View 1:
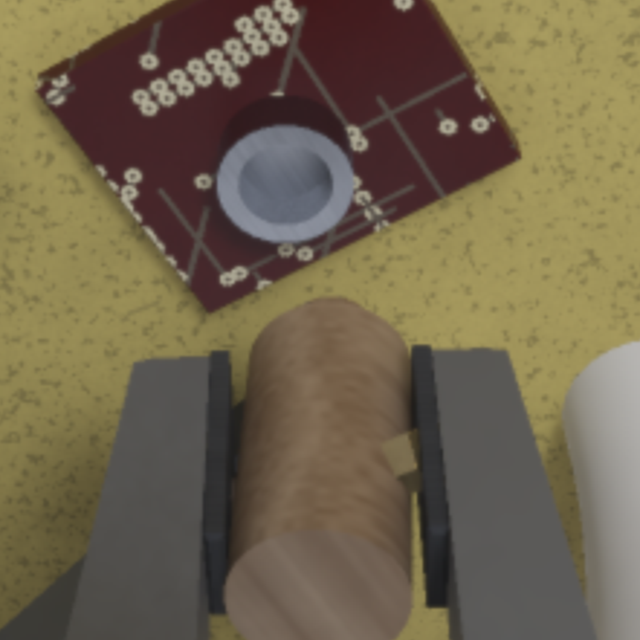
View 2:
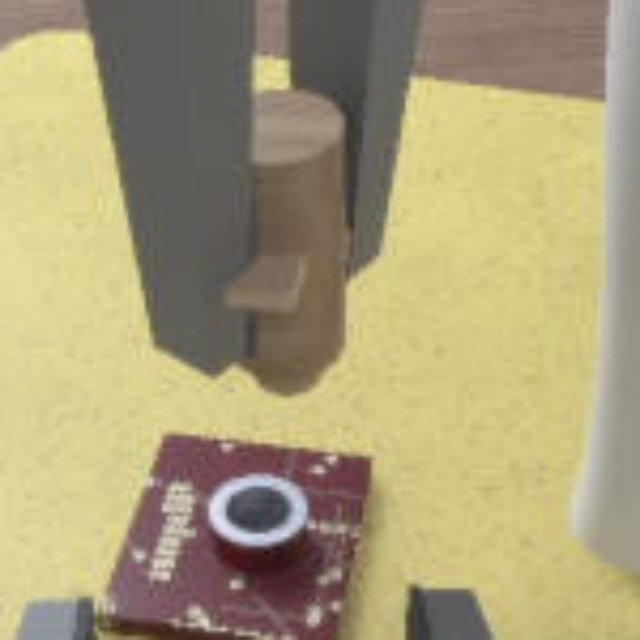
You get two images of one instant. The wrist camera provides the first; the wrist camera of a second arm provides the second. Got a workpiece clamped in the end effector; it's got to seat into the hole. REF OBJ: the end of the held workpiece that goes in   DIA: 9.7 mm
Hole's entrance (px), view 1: (285, 185)
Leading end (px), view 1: (331, 333)
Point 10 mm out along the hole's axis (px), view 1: (285, 235)
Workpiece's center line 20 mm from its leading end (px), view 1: (325, 462)
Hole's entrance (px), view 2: (258, 509)
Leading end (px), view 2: (288, 374)
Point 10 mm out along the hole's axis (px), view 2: (256, 460)
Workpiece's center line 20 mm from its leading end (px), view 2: (281, 253)
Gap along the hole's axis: 24.4 mm
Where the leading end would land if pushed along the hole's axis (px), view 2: (289, 500)
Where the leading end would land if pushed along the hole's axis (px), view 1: (326, 202)

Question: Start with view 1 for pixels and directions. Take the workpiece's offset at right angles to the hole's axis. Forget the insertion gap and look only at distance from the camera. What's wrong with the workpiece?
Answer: Too far from the camera.

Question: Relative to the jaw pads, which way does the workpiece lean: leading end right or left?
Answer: Right

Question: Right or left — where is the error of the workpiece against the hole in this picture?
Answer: Right

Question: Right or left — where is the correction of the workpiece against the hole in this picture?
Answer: Left

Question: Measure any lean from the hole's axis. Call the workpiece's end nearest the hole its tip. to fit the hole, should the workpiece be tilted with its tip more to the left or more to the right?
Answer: left

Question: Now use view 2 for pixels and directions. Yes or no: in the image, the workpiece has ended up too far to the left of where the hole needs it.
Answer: No

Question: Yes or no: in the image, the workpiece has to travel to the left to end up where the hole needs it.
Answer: Yes

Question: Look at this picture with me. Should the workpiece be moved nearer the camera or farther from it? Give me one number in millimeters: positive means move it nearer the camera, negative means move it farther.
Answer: +1.8 mm

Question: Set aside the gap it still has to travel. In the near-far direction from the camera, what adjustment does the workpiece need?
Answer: Move it nearer the camera.
